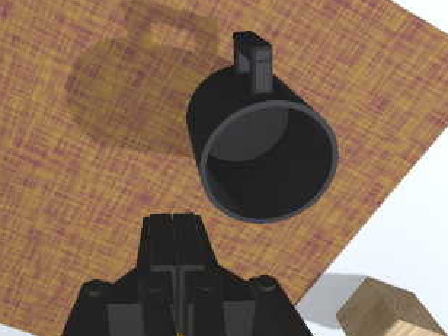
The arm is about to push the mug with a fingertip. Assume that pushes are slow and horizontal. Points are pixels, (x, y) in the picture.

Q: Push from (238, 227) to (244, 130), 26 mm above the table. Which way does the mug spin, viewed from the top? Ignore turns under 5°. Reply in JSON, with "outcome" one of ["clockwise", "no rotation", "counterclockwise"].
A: {"outcome": "no rotation"}
